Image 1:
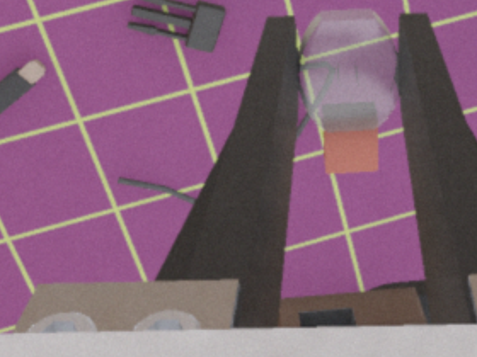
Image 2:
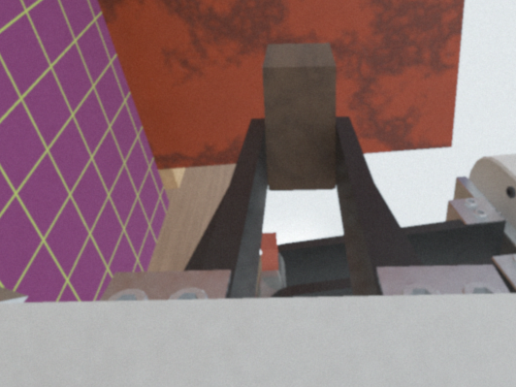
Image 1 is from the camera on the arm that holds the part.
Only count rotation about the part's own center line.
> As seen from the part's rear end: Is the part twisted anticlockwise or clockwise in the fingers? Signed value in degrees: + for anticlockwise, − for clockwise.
+4
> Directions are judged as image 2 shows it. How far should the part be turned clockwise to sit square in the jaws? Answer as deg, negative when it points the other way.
-4
